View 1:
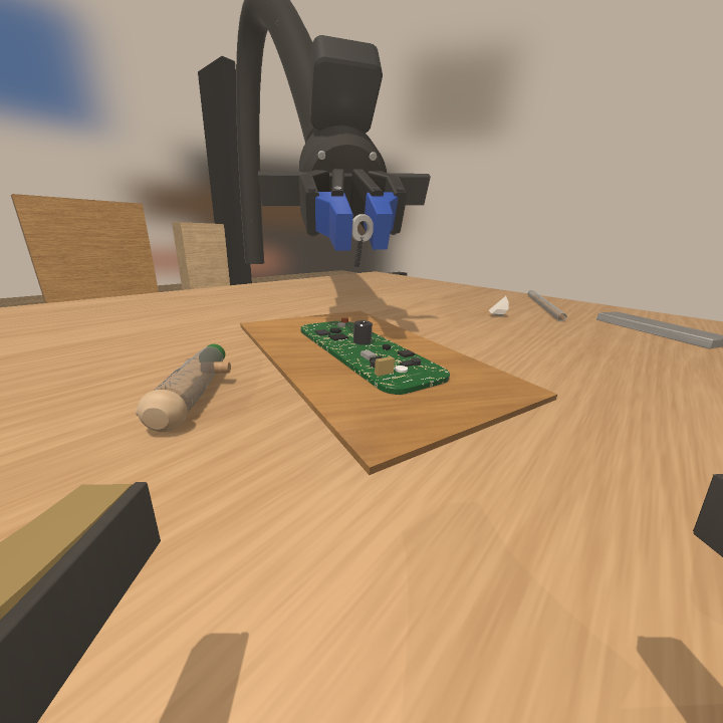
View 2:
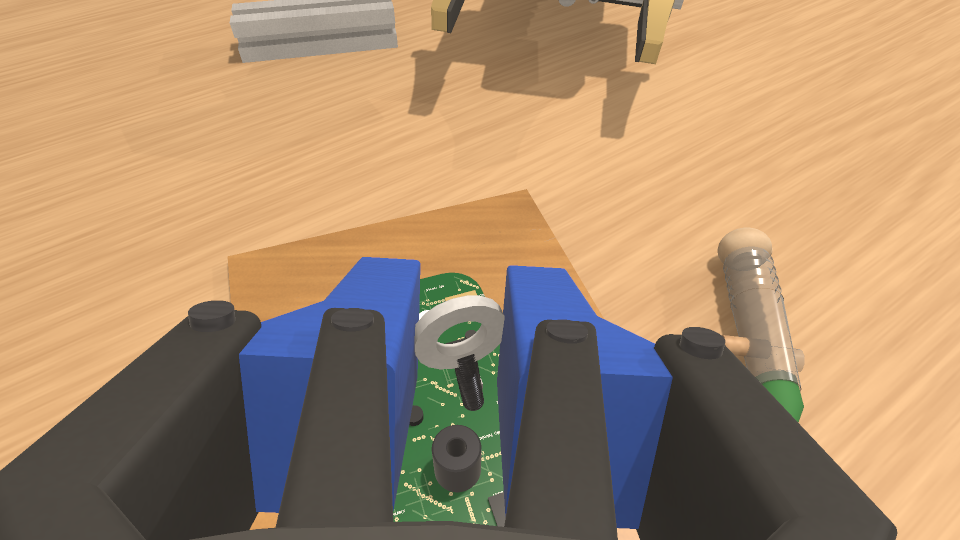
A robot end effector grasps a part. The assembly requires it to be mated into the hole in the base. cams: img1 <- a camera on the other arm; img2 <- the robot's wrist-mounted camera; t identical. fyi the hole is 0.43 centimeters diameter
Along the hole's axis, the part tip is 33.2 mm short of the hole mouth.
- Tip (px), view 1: [357, 266]
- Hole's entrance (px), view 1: [363, 322]
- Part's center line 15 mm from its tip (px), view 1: [360, 240]
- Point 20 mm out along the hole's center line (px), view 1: [364, 290]
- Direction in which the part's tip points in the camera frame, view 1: [-0.13, 0.93, 0.35]
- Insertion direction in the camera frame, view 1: [-0.04, 0.93, 0.37]
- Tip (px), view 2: [473, 401]
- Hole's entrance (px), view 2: [456, 447]
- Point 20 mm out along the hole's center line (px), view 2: [454, 405]
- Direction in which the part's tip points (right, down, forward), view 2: [0.09, 0.66, 0.75]
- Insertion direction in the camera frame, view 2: [-0.01, 0.66, 0.75]
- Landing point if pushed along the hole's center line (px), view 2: [473, 473]
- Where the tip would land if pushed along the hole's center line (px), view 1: [354, 320]
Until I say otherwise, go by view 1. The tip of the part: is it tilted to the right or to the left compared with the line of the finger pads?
Left
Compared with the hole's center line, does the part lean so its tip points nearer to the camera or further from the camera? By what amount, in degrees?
Nearer, 1°
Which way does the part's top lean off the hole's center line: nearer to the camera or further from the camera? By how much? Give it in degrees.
Further, 1°
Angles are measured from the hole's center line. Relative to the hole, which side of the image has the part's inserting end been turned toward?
Left
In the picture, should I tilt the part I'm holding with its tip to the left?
No
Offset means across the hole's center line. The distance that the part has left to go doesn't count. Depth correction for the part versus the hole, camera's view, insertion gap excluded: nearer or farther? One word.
nearer
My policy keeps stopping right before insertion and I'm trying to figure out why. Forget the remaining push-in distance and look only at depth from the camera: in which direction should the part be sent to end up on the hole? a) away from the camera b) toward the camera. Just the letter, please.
b
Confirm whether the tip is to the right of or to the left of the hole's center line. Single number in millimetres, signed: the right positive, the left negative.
-5.4
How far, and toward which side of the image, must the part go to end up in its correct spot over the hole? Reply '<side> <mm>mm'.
right 5.4mm
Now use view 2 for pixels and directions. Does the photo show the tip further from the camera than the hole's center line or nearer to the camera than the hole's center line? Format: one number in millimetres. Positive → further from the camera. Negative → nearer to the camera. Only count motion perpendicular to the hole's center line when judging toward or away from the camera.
-6.4
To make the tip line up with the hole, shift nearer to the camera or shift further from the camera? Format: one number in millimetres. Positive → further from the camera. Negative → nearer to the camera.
6.4
